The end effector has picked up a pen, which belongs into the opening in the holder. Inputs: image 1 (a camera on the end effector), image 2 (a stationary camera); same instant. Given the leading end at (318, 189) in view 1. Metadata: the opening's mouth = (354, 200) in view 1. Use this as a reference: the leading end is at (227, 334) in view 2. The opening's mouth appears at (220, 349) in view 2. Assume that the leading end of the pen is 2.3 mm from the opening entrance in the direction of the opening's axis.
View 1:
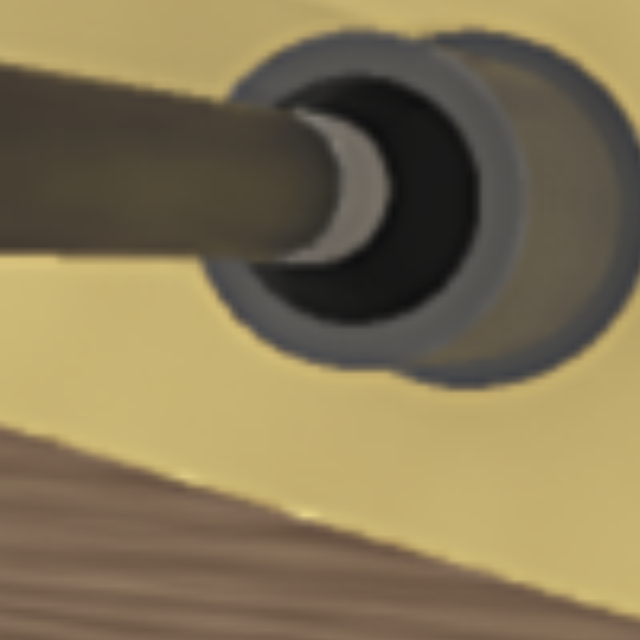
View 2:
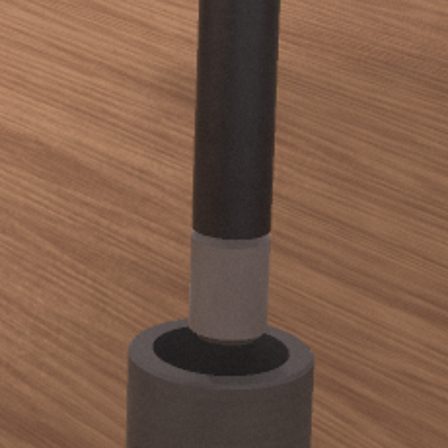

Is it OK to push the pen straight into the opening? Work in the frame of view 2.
Yes. It's lined up and straight, so slide it straight in.
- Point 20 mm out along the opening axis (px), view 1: (269, 192)
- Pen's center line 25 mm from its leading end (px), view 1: (204, 178)
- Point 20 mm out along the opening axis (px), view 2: (227, 170)
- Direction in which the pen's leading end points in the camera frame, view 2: [-0.01, 0.98, 0.19]
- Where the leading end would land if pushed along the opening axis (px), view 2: (226, 355)
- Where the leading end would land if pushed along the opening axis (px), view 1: (327, 190)
